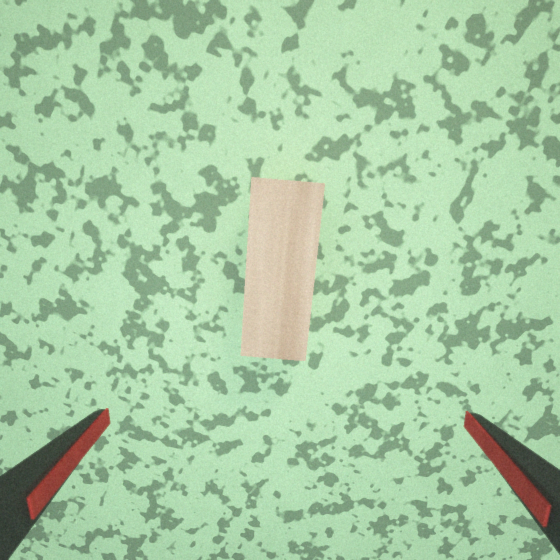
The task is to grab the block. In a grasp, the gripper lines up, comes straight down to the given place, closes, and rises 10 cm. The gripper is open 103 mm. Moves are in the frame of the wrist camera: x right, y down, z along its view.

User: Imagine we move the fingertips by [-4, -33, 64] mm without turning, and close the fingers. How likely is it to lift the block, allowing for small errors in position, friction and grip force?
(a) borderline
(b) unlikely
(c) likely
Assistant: c

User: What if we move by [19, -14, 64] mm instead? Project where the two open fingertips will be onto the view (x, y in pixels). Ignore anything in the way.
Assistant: [216, 332] and [428, 333]

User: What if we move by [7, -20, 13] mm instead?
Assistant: [151, 338] and [464, 339]

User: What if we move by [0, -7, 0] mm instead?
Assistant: [110, 390] and [464, 392]

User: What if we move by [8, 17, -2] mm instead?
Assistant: [134, 477] and [497, 481]

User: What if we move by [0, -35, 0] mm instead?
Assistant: [109, 296] and [464, 297]

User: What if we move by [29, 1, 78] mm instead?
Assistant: [240, 356] and [435, 358]
